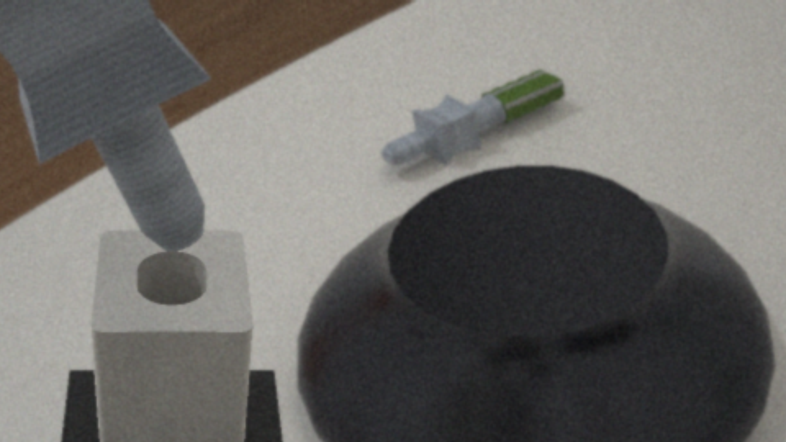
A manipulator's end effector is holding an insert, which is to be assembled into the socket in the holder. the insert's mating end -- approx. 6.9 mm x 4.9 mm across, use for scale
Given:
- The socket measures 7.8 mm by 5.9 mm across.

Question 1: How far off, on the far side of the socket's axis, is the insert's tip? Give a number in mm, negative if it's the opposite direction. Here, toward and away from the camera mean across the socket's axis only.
-6

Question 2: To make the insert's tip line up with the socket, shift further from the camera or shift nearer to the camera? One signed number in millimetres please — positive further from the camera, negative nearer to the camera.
6

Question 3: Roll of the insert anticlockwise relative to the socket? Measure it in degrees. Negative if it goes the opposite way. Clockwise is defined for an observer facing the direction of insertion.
14

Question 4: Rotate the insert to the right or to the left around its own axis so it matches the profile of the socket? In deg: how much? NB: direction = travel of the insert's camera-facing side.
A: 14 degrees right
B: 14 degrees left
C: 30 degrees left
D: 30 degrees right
B

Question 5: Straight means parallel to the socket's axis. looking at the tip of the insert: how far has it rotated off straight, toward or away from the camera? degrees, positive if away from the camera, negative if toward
+2°

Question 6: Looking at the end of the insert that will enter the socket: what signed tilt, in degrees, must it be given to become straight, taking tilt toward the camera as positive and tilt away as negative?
2°

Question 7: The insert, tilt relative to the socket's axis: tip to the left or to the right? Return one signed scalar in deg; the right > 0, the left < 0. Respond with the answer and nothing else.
22

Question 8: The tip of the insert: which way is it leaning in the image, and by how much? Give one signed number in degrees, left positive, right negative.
-22°
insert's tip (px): (179,231)
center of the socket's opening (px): (171,277)
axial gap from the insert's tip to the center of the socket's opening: 9 mm
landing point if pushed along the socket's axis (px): (179,324)
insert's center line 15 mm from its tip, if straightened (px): (180,39)
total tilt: 22 degrees
